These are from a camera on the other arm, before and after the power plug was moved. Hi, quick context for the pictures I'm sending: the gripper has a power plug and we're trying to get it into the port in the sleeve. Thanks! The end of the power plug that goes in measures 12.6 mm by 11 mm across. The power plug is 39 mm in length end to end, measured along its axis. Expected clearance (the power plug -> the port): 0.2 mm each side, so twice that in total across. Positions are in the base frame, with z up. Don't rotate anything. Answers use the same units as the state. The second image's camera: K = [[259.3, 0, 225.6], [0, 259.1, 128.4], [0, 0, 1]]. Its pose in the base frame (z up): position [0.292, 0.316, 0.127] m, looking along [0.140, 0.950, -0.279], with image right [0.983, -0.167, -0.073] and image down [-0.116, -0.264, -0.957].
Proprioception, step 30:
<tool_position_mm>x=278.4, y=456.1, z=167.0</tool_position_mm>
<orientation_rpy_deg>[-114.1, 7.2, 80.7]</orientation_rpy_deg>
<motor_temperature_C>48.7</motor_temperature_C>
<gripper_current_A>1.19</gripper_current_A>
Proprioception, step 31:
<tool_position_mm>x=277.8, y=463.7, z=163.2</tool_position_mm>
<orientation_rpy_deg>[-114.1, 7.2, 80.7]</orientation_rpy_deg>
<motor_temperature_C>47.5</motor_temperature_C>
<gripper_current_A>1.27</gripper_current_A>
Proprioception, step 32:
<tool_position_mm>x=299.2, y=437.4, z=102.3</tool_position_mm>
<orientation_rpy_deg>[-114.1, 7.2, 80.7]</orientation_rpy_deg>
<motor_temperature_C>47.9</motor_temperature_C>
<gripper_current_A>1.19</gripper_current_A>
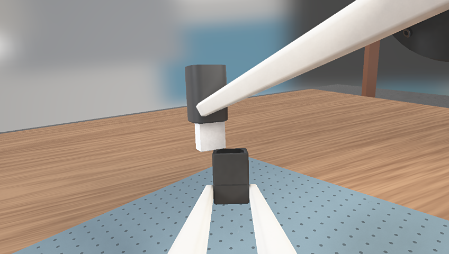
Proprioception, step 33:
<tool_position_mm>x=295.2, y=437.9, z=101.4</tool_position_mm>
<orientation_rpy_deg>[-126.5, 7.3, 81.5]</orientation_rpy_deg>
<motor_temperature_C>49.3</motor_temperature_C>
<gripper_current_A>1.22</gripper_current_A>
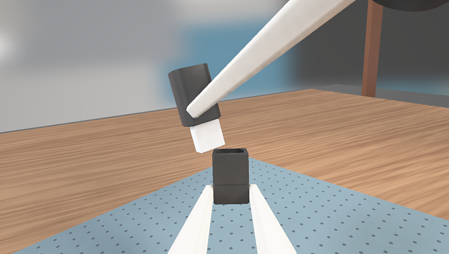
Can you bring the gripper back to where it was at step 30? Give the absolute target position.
x=278.4, y=456.1, z=167.0
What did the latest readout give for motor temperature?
49.3 C
